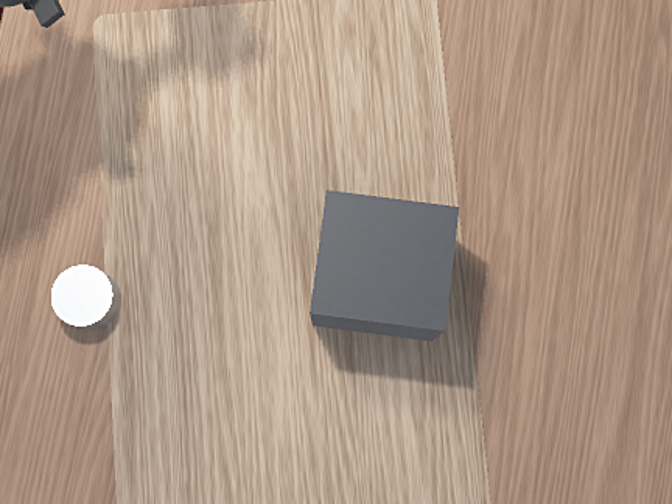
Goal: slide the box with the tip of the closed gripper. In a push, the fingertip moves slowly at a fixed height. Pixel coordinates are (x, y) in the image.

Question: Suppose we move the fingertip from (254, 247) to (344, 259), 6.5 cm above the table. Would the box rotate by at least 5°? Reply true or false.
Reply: false

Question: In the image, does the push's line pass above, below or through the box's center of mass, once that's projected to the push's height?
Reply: Through it

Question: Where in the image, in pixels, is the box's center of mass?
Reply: (381, 269)

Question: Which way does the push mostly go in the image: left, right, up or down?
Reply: right
